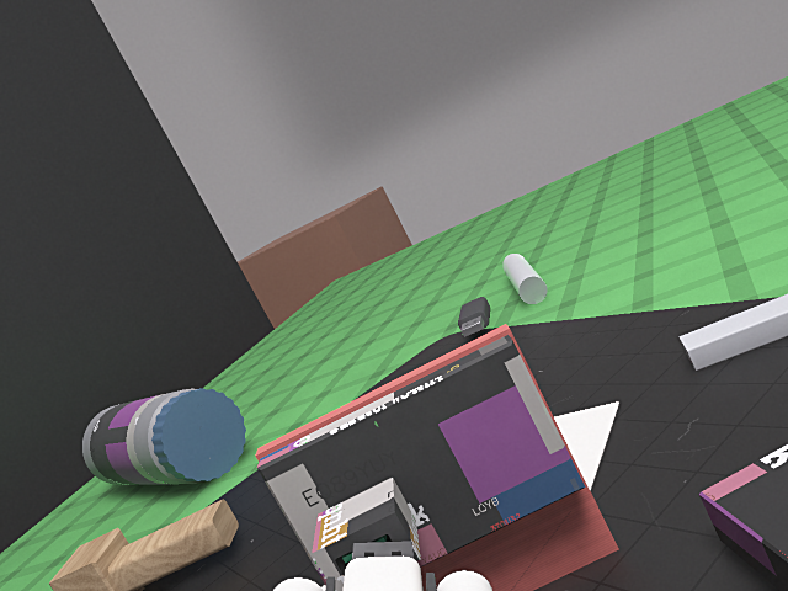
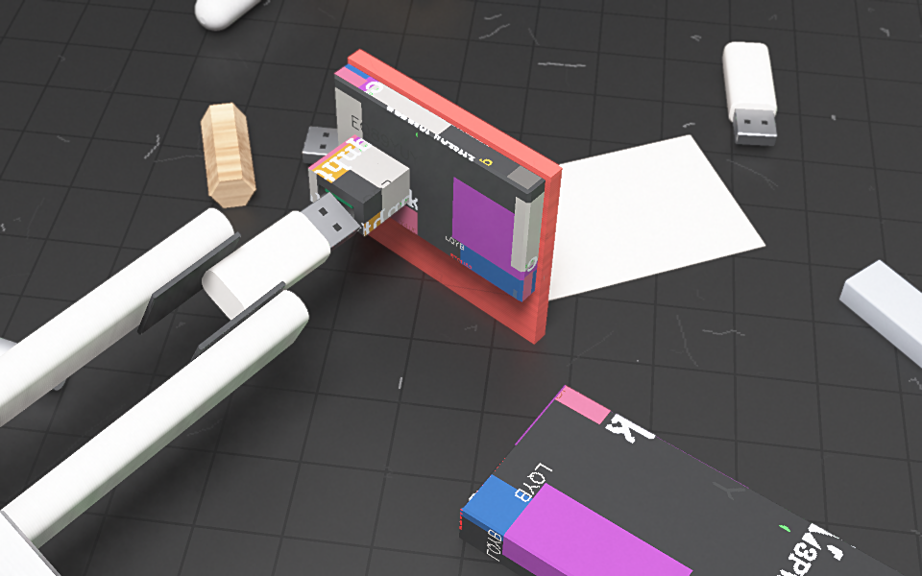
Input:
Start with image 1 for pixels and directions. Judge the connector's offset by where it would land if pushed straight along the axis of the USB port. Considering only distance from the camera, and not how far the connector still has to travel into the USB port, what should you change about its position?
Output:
Move it farther from the camera
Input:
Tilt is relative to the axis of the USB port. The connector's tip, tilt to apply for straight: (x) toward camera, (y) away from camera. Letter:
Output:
x
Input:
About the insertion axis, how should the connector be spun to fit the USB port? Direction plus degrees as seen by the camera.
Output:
CCW 25°
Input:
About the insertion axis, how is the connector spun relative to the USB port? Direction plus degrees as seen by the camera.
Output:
CW 25°
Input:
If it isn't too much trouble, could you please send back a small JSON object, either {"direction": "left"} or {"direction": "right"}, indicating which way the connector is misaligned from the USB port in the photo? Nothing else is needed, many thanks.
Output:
{"direction": "right"}
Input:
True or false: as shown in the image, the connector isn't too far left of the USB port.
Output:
True
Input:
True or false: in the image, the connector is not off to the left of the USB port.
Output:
True
